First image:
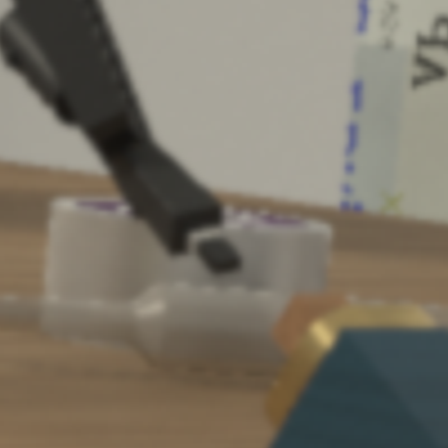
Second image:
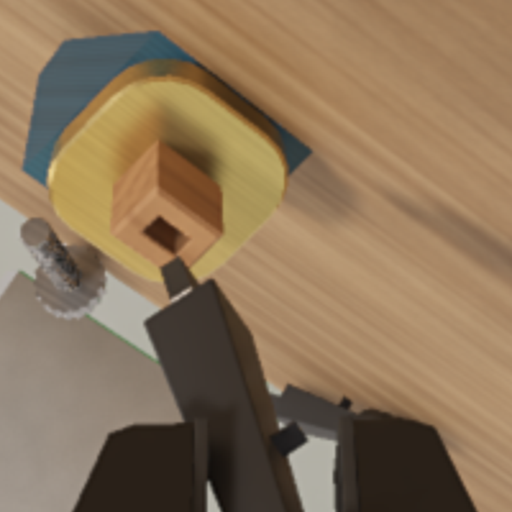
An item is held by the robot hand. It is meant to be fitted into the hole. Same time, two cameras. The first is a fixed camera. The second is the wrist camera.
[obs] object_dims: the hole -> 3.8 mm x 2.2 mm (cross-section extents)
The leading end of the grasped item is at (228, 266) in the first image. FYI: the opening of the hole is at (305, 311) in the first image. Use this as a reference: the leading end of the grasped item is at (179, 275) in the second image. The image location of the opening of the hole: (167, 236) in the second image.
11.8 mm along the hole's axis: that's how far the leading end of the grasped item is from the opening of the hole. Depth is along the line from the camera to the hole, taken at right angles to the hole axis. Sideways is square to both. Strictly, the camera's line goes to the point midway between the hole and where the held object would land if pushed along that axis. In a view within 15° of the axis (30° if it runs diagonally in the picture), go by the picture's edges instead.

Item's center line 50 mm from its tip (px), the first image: (39, 51)
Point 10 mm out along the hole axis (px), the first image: (259, 255)
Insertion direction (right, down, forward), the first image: [0.43, 0.63, -0.64]
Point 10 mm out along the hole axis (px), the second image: (166, 301)
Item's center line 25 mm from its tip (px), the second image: (247, 468)
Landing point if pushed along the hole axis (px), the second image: (179, 200)
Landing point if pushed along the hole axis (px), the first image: (282, 333)
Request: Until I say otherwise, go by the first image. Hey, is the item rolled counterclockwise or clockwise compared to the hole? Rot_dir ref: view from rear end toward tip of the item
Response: Clockwise
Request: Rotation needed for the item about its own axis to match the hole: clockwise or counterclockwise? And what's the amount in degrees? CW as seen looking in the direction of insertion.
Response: Counterclockwise, 19°
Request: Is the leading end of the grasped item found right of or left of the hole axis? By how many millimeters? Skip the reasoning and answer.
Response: Left, 4 mm
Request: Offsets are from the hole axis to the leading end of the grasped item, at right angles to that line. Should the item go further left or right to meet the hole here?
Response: right
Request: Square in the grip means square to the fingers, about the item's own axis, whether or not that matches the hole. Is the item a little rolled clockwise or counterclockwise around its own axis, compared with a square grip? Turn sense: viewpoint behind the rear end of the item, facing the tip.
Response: Counterclockwise
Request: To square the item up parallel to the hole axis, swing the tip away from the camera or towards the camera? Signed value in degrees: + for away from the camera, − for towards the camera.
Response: 10
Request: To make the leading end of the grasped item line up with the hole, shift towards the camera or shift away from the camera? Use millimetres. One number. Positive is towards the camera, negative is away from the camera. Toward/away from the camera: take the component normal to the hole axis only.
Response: 1
